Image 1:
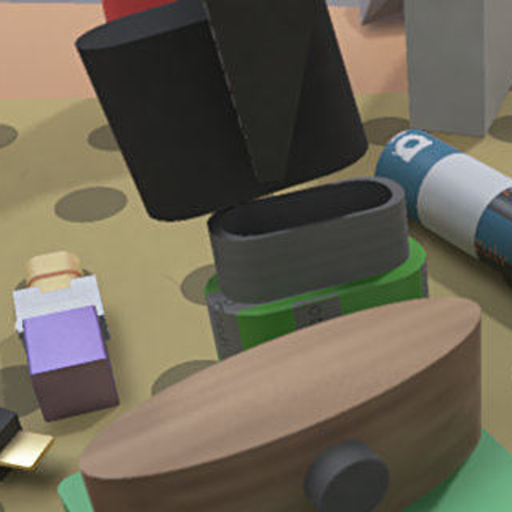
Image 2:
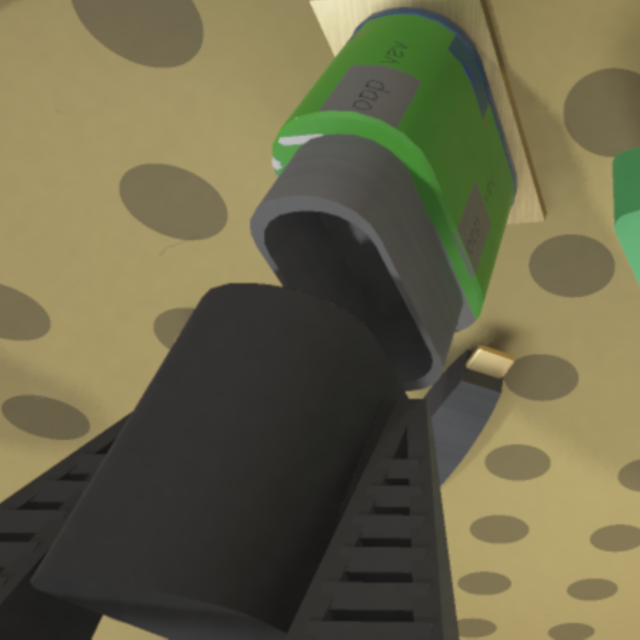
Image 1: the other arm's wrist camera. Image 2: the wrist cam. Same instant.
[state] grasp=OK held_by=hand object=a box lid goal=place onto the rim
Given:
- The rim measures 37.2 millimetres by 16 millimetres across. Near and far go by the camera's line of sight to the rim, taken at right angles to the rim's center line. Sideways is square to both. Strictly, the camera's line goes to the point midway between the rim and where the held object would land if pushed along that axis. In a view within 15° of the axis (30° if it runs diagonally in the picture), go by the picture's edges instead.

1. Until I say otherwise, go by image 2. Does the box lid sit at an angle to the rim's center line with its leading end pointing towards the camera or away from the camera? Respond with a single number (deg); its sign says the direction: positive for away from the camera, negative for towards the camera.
-10

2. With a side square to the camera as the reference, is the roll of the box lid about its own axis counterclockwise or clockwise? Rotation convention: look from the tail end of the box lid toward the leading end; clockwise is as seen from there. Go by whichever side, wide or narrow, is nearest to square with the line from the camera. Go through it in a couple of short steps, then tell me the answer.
Across its leading end, its midline runs from [251, 366] to [401, 381]
Square to the camera, that would run from [244, 348] to [402, 398]
So it's rolled about 29° counterclockwise
So: Counterclockwise

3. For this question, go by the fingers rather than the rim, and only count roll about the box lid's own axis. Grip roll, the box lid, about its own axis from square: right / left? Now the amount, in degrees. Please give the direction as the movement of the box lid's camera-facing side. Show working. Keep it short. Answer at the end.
Across its leading end, its midline runs from [251, 366] to [401, 381]
Square in the fingers, that would run from [250, 366] to [401, 382]
So it's rolled about 1° left
So: Left, 1°

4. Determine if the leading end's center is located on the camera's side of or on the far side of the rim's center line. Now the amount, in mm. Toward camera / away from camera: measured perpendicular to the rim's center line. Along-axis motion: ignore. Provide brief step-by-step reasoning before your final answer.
Image 2: leading end at [326, 374], rim at [355, 306]
Image 1: leading end at [259, 177], rim at [307, 206]
Let g be the gap along the axis, d the offset away from image 2's camera, and s the offset to the right in image 2
s ≈ 0.3 mm
In image 2 it looks 9.6 mm out along the axis: 0.78 g + 0.62 d = 9.6
In image 1 it looks -7.9 mm across the axis (right is positive): -0.92 d - 0.4 s = -7.9
Solving: g = 5.6 mm, d = 8.5 mm
So: Far side, 8.5 mm

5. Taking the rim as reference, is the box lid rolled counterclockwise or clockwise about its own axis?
Clockwise

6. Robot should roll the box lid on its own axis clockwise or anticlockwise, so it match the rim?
anticlockwise
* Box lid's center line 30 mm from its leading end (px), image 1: [200, 15]
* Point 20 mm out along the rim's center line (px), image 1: [292, 103]
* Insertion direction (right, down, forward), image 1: [0.03, 0.82, 0.57]
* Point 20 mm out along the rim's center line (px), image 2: [294, 435]
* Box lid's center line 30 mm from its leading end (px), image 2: [219, 618]
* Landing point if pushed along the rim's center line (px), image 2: [340, 342]
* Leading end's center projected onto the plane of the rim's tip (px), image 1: [264, 204]
